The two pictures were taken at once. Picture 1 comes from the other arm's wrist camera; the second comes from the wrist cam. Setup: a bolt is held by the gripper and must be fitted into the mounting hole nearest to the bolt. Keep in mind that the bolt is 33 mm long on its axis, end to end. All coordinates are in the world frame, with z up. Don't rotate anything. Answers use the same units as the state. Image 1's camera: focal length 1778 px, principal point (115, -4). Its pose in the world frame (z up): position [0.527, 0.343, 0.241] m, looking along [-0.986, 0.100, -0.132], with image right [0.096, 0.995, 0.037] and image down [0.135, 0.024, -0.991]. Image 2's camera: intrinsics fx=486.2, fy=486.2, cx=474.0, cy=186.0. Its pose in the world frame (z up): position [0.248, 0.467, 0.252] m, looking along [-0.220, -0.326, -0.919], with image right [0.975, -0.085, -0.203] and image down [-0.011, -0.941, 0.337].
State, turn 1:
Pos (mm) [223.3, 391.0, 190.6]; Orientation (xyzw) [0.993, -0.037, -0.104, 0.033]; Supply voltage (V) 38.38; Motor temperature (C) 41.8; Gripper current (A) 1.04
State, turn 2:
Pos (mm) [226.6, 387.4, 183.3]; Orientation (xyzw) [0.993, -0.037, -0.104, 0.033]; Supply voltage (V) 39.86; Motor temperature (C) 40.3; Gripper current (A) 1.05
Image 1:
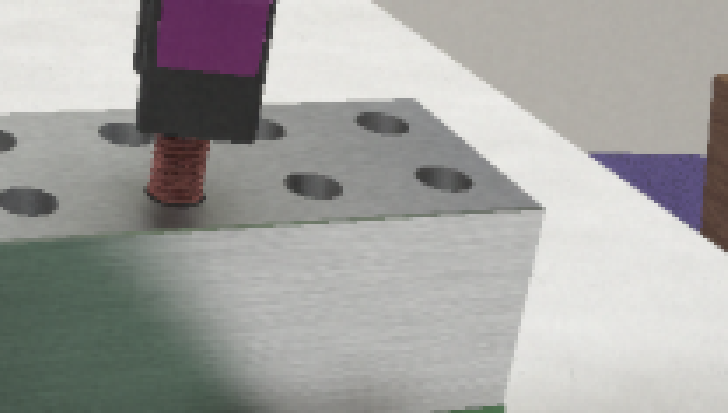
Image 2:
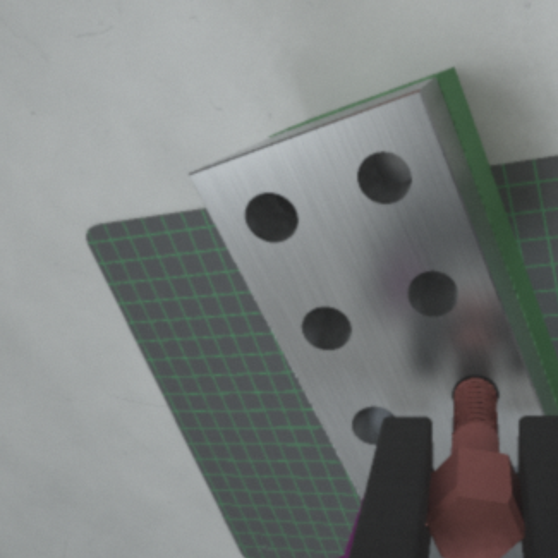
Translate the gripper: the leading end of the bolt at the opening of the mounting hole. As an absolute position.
[226.6, 387.4, 183.1]
